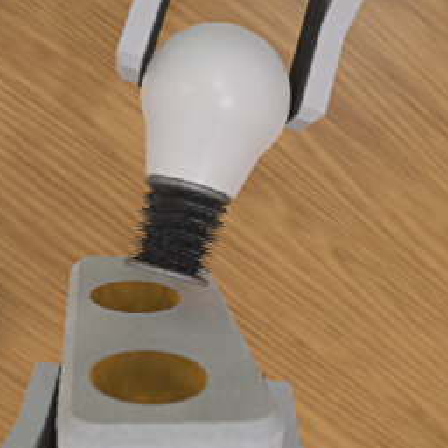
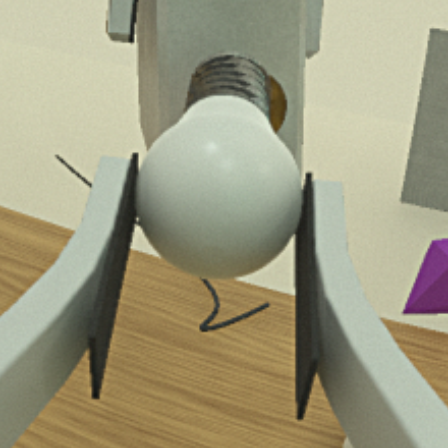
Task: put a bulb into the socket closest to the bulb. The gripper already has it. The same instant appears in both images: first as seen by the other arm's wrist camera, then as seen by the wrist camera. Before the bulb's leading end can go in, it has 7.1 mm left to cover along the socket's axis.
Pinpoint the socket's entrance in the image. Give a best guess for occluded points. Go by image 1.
(135, 296)

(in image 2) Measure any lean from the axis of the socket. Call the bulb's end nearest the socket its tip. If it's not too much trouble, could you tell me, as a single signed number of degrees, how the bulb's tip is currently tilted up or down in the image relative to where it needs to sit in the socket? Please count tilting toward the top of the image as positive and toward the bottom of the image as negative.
+16°

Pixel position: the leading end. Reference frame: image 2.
(231, 84)

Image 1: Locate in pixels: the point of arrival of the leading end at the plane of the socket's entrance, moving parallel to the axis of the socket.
(163, 311)

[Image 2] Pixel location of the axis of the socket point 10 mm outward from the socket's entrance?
(257, 124)

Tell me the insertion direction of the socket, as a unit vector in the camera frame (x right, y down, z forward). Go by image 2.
[-0.26, -0.25, 0.93]

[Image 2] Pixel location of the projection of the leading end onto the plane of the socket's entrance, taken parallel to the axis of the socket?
(224, 74)

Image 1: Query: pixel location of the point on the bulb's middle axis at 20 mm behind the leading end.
(194, 172)

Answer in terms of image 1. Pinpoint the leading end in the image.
(165, 275)

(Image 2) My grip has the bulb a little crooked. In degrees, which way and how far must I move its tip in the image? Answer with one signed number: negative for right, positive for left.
15°

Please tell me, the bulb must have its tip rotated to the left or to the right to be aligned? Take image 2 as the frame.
To the left.

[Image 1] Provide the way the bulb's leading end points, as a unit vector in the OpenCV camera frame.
[-0.26, 0.96, -0.01]

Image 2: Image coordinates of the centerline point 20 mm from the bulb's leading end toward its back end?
(224, 142)

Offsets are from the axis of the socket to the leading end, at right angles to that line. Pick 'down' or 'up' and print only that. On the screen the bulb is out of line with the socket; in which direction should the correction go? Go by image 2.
down

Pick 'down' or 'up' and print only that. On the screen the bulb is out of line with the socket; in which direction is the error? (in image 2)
up

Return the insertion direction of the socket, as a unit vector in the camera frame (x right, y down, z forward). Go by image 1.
[-0.07, 0.95, 0.31]

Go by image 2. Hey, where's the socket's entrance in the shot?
(246, 109)

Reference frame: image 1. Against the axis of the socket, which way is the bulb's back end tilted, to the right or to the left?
Right

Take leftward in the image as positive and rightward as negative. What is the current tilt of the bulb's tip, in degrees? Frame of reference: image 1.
13°
